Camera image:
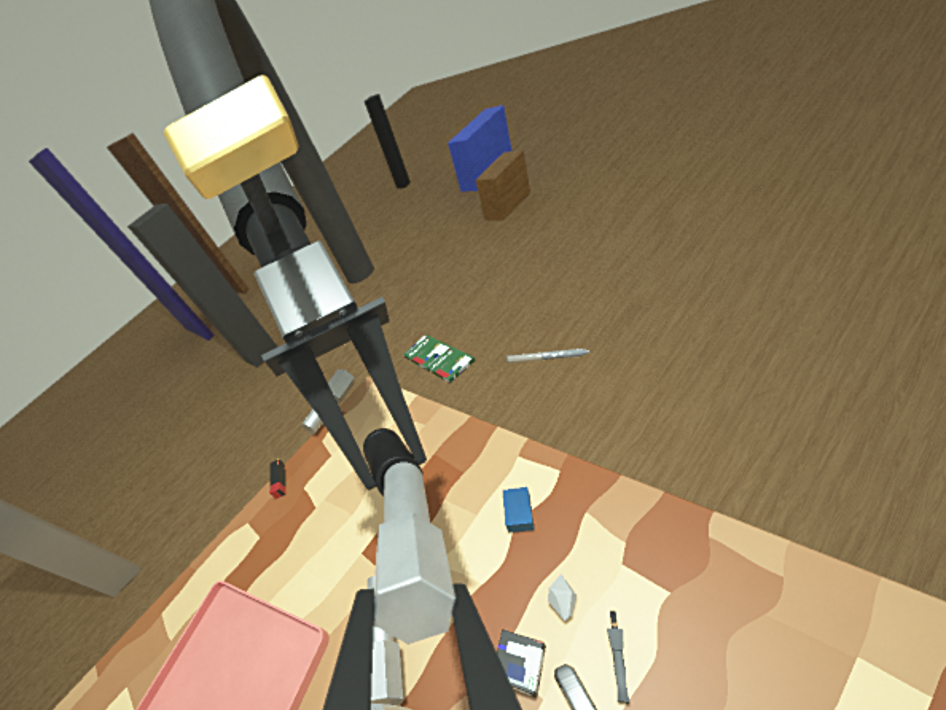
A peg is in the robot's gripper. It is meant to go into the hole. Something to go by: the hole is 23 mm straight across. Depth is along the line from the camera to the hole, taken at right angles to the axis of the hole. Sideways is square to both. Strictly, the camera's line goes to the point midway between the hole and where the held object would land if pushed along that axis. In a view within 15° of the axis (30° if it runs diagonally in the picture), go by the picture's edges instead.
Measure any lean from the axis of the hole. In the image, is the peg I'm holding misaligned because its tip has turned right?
Yes

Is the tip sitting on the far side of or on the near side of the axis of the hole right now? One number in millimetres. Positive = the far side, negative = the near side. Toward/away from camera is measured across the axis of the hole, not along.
-1
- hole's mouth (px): (399, 479)
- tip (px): (403, 479)
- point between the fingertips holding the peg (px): (411, 590)
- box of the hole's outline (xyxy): [381, 461, 418, 496]
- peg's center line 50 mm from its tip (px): (407, 529)
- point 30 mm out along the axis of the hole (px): (412, 502)
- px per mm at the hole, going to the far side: 1.5
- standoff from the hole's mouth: 5 mm
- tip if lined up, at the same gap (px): (401, 482)
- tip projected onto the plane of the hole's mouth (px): (401, 476)
